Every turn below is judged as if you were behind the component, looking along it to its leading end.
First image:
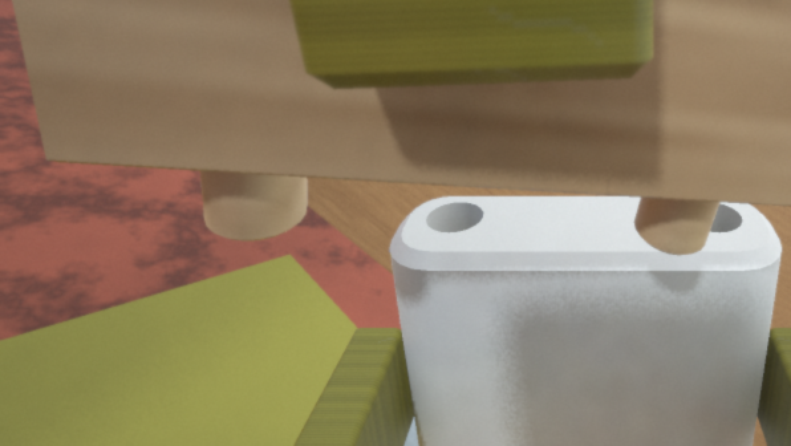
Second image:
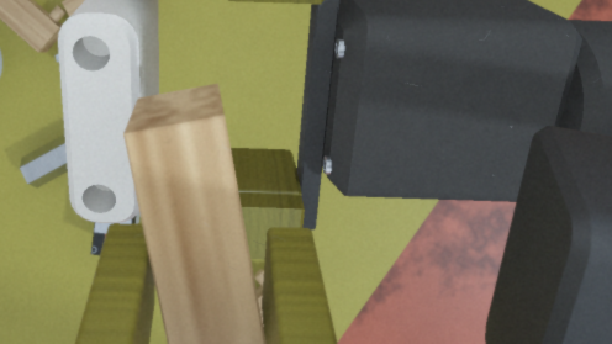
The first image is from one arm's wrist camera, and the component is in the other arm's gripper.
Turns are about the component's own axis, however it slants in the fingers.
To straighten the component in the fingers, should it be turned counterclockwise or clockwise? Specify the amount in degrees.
clockwise, 12°
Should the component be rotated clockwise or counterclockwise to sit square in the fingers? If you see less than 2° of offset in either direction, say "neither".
clockwise
